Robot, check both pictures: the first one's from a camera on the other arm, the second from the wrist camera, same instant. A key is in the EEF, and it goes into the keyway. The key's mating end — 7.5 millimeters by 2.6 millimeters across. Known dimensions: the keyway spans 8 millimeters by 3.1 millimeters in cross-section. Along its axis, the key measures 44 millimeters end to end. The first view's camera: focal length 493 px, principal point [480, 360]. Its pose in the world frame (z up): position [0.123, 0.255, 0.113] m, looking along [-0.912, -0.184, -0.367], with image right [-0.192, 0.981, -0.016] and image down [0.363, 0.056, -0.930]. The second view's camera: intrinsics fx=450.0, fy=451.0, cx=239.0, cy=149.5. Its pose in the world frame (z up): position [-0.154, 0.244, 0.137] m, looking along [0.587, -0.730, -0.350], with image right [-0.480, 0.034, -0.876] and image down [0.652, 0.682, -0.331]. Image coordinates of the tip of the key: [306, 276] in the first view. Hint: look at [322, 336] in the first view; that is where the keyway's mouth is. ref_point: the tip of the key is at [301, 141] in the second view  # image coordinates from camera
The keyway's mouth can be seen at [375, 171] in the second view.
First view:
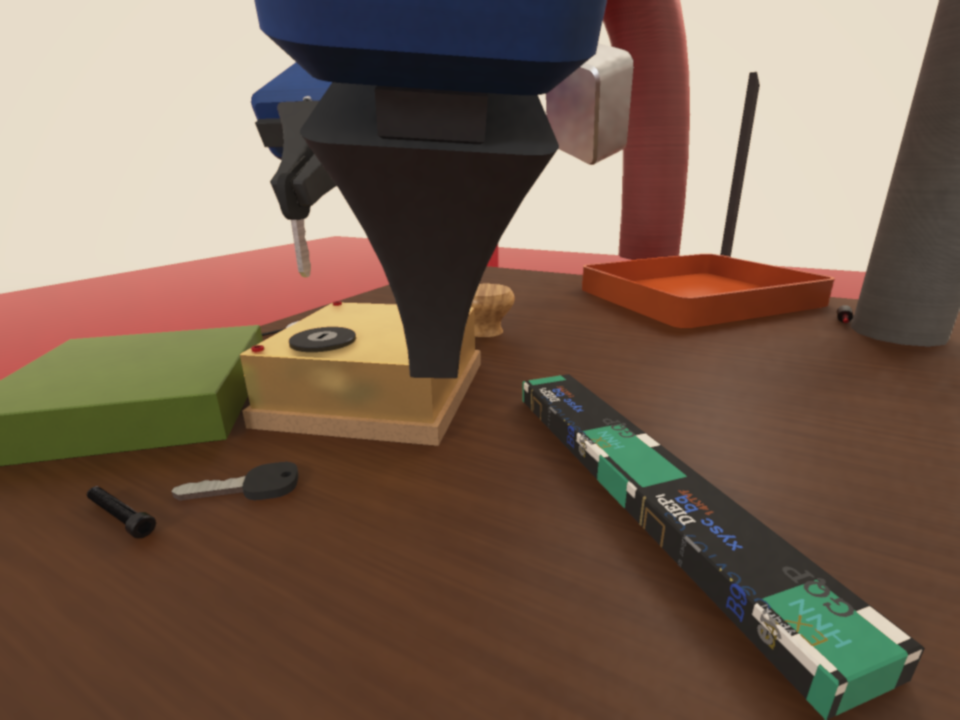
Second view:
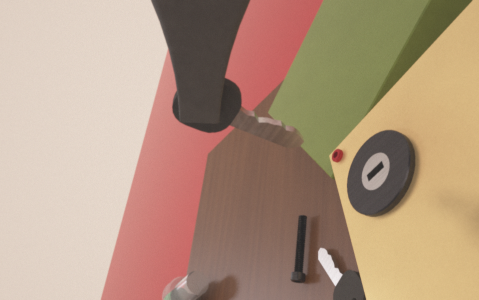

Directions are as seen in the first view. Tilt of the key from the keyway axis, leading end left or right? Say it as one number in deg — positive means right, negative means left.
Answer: 0
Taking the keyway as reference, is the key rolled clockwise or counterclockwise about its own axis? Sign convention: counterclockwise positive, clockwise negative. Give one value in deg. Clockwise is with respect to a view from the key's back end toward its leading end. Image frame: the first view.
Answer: 0
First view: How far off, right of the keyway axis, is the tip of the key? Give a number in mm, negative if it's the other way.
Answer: -3.4
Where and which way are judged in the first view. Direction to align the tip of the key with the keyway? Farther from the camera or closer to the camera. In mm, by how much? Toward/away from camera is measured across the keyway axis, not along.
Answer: Farther, 0.3 mm
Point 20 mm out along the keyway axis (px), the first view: [316, 294]
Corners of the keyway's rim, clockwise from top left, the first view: [315, 338], [323, 333], [329, 333], [321, 339]
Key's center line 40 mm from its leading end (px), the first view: [292, 182]
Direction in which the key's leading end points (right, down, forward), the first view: [0.01, 0.93, 0.37]
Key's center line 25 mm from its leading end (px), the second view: [234, 114]
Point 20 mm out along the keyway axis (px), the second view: [328, 152]
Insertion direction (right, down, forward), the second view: [0.88, 0.33, 0.35]
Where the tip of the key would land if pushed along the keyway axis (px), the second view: [369, 169]
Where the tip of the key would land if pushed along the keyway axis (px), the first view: [315, 337]
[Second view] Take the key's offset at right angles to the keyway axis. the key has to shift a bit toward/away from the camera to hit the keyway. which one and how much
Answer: toward, 3.4 mm
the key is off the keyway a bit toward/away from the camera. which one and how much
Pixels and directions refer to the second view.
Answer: away, 3.4 mm
